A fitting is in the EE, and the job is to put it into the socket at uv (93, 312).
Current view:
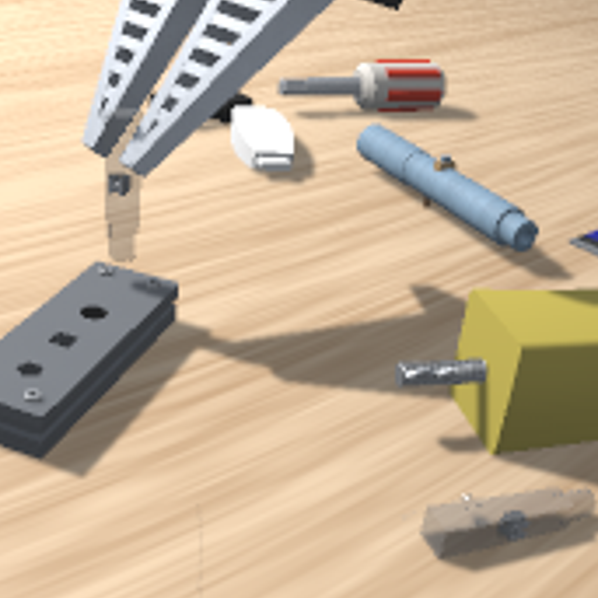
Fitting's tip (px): (122, 257)
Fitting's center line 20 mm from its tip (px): (123, 186)
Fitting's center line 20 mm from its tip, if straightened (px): (127, 188)
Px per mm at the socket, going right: 3.9
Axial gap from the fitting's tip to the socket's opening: 7 mm
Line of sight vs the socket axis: 62°
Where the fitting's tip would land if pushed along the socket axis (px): (120, 280)
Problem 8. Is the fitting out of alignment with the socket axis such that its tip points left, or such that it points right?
Right
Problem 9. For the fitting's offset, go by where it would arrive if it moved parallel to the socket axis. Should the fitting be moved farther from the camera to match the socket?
No
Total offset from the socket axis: 20 mm
